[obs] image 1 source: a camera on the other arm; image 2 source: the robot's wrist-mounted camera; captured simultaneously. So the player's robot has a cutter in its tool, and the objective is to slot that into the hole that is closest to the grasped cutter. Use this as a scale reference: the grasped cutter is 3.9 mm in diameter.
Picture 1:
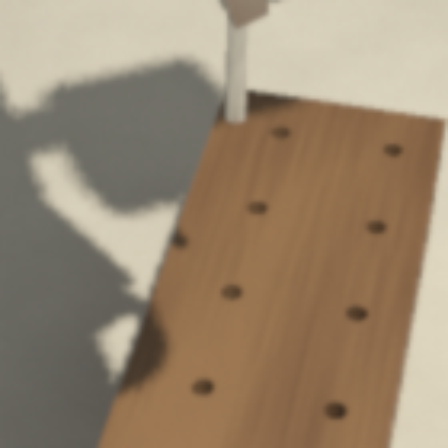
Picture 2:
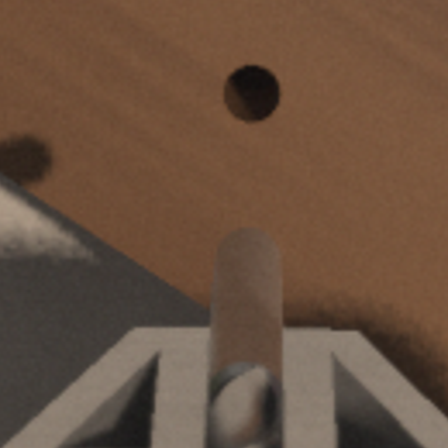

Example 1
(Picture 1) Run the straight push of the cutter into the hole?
Yes. It's lined up and straight, so push it straight in.

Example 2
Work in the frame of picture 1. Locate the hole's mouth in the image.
(231,291)

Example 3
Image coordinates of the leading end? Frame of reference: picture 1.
(235,117)

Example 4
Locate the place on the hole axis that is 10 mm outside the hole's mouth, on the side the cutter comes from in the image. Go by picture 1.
(232,259)

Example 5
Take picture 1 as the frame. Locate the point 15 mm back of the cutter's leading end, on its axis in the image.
(236,56)

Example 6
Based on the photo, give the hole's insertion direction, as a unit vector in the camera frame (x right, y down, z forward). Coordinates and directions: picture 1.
[-0.02, 0.70, 0.71]

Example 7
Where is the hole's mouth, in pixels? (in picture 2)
(251,94)

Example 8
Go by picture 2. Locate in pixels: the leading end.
(247,258)

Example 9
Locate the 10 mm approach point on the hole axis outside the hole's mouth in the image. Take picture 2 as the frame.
(250,119)

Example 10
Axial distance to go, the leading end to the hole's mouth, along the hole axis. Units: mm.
49.7 mm

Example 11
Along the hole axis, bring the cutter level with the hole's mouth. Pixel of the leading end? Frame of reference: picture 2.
(252,94)

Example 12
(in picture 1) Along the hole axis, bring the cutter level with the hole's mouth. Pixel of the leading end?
(231,292)

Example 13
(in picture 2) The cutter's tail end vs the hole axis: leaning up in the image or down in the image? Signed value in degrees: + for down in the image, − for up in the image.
0
